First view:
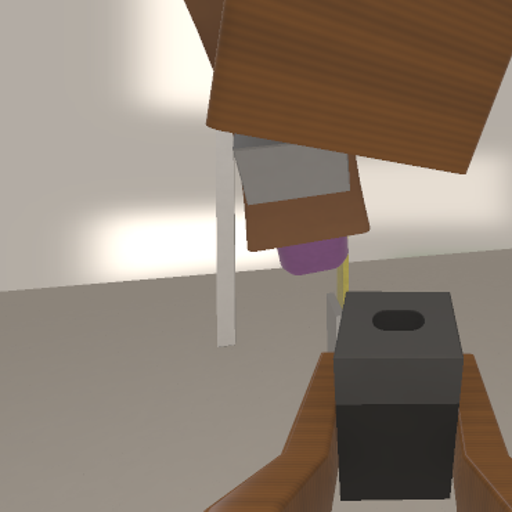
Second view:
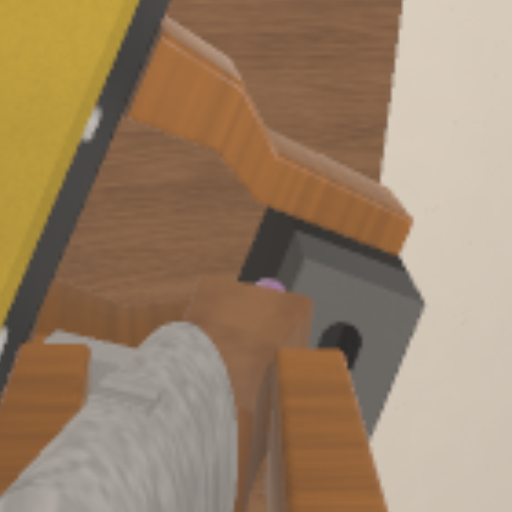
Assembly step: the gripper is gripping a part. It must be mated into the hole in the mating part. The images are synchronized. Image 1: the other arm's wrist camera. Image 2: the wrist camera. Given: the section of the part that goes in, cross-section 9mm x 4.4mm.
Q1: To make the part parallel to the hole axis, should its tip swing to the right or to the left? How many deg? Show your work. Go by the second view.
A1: Tip at (268, 314)
30 mm back along its center line: (197, 427)
If it were straight, that would be at (295, 467)
The difference has a component of 86.7 px to the left
At about 11.62 px/mm, that's 86.7 / 11.62 = 7.5 mm
Its tail end leans asin(7.5 / 30) = 14° that way, so its tip points to the right
Answer: 14° left
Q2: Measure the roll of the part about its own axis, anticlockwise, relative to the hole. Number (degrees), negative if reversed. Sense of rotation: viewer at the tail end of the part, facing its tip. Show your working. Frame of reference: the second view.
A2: Across its tip, its midline runs from (252, 311) to (284, 318)
Matched to the hole, that would run from (253, 307) to (283, 322)
So it's rolled about 15° anticlockwise
Answer: +15
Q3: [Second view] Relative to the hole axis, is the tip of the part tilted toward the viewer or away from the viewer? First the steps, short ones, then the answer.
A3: Tip at (268, 314)
30 mm back along its center line: (197, 427)
If it were straight, that would be at (295, 467)
The difference has a component of 55.5 px toward the viewer
At about 11.28 px/mm, that's 55.5 / 11.28 = 4.9 mm
Its tail end leans asin(4.9 / 30) = 9° that way, so its tip points away from the viewer
Answer: away
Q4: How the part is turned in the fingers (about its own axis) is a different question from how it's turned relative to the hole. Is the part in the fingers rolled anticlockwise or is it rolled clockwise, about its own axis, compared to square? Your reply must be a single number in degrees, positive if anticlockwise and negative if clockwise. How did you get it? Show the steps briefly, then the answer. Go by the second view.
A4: Across its tip, its midline runs from (252, 311) to (284, 318)
Square in the fingers, that would run from (252, 313) to (284, 316)
So it's rolled about 5° clockwise
Answer: -5
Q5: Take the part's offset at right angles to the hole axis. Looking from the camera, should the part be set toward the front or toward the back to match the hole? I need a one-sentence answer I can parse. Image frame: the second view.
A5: It should be set toward the back.
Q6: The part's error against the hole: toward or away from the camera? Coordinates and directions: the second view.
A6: Toward
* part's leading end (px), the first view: (315, 261)
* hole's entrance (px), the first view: (398, 319)
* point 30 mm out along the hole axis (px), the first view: (401, 179)
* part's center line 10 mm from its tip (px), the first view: (307, 206)
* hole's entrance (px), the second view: (334, 358)
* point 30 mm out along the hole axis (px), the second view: (373, 487)
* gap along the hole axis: 24.4 mm
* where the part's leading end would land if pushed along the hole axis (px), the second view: (254, 238)
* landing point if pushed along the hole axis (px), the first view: (324, 395)
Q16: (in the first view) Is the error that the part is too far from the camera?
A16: No
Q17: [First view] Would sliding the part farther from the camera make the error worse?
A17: No
